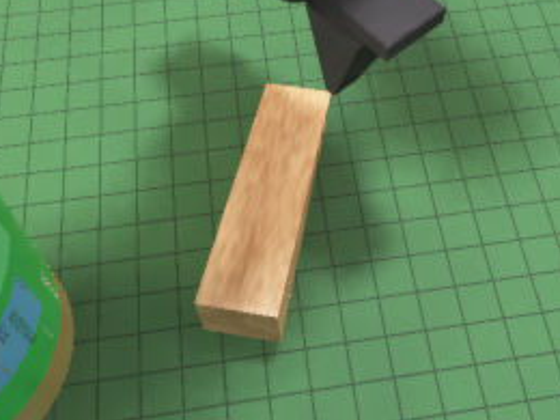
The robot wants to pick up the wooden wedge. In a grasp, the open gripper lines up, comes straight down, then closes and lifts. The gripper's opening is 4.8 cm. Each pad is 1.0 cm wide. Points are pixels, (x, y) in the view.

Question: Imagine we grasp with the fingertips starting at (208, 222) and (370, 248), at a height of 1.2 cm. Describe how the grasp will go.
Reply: It's held firmly, and lifts cleanly.
